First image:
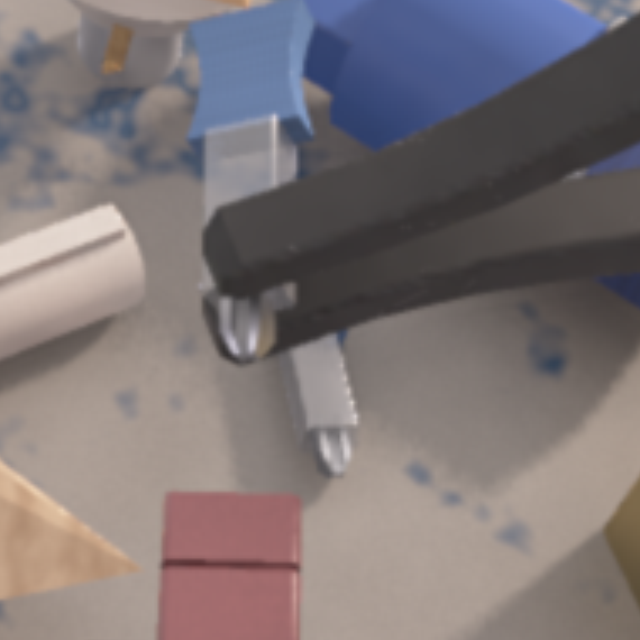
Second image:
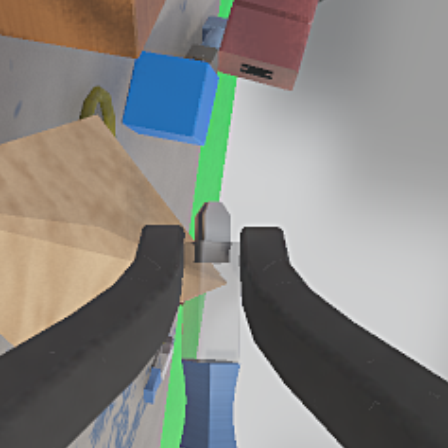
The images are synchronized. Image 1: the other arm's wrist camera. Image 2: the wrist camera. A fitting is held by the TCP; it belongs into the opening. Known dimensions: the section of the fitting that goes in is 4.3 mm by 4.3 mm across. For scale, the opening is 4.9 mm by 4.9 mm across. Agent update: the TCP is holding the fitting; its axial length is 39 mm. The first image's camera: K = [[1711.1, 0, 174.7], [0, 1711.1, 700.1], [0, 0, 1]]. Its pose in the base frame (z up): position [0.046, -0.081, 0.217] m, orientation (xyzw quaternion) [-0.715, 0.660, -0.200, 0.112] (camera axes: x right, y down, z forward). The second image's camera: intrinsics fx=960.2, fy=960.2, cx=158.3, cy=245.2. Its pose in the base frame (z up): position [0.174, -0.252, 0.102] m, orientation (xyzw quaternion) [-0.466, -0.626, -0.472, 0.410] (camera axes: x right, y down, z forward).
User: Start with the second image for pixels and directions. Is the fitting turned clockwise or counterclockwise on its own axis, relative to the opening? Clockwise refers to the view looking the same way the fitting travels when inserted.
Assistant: Clockwise
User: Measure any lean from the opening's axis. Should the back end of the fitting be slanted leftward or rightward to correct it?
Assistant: It should be slanted leftward.
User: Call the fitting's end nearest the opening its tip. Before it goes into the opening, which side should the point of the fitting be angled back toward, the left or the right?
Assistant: It should be angled back toward the right.
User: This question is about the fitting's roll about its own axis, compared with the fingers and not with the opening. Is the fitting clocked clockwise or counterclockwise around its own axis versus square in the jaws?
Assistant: Clockwise
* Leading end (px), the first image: [247, 356]
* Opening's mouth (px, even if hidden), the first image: [231, 531]
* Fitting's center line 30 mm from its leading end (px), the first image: [250, 97]
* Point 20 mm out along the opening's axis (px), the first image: [236, 367]
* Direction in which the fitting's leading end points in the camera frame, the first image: [-0.02, 0.97, -0.24]
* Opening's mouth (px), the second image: [256, 71]
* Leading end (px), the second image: [213, 202]
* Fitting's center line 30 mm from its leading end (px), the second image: [209, 393]
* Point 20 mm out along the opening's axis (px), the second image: [222, 190]
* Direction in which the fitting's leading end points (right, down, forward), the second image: [0.02, -1.00, 0.06]
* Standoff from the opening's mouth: 22.3 mm
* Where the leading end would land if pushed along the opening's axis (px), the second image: [250, 68]
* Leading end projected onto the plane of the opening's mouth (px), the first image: [242, 537]
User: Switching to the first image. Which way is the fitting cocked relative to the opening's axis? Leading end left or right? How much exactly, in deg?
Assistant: Right, 1°
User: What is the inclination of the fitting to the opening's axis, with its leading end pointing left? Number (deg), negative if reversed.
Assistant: -1
